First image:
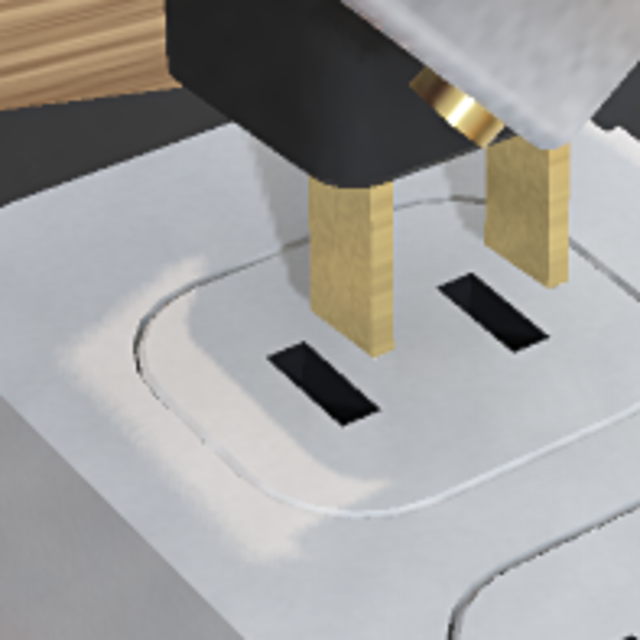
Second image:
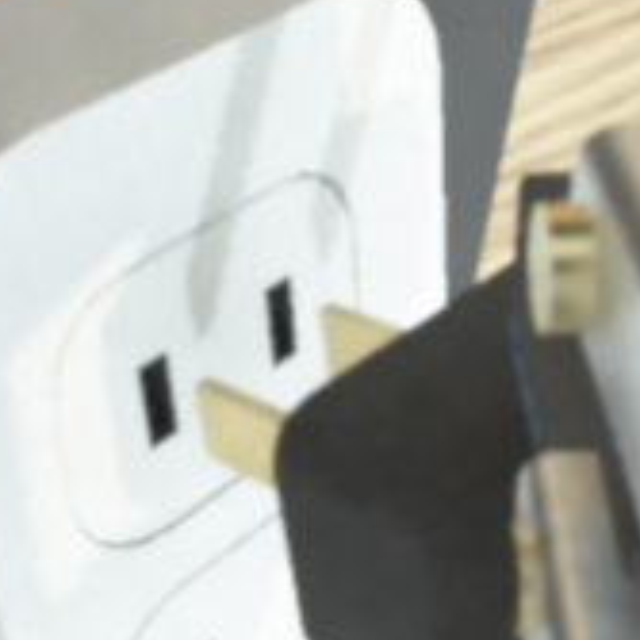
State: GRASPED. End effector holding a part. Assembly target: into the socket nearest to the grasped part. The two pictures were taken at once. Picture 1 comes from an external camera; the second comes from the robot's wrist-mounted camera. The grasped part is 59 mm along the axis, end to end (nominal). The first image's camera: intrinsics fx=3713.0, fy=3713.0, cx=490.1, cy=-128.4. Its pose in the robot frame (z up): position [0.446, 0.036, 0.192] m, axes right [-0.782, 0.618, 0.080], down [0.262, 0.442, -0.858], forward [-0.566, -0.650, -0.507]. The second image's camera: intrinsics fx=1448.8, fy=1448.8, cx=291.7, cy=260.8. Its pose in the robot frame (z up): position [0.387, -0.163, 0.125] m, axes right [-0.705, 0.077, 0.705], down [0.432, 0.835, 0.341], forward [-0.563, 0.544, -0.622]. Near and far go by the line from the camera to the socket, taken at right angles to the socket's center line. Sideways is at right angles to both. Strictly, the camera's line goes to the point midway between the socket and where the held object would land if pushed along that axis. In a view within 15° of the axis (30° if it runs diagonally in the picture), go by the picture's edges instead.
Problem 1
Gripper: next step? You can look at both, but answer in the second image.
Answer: Swing the part's tail end 5° toward the bottom of the picture and 5° away from the viewer, pivoting on its tip. Move the part 1 mm toward the bottom of the picture and 2 mm toward the viewer. Then push it straight in.
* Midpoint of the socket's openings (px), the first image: (409, 347)
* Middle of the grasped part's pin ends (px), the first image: (440, 301)
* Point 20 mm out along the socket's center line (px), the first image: (433, 67)
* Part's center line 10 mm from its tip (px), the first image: (440, 153)
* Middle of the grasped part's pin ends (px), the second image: (267, 376)
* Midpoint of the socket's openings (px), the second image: (222, 360)
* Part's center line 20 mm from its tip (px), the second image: (474, 464)
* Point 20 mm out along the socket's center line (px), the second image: (423, 474)
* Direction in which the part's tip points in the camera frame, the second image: [-0.69, -0.23, 0.68]
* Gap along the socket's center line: 3 mm
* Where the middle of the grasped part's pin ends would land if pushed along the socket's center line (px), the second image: (237, 359)
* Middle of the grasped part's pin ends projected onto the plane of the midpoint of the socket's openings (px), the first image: (436, 345)
